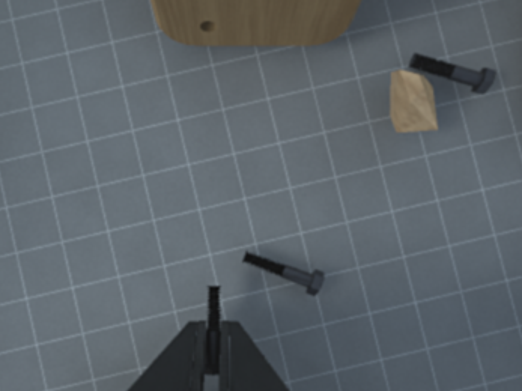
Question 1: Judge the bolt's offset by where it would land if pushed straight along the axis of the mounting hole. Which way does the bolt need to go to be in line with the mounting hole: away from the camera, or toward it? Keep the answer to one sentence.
It needs to go toward the camera.
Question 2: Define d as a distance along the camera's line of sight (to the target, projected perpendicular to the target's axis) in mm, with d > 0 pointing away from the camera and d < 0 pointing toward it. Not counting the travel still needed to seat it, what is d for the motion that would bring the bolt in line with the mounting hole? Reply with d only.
-1.3
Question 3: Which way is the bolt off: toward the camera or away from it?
Away from the camera, 1.3 mm.
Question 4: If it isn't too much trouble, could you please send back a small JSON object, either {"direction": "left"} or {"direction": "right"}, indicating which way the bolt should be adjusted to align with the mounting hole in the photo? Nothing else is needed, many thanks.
{"direction": "left"}
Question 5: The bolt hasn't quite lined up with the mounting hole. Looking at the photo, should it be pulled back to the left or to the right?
It should be pulled back to the left.
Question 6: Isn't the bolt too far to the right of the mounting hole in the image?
Yes
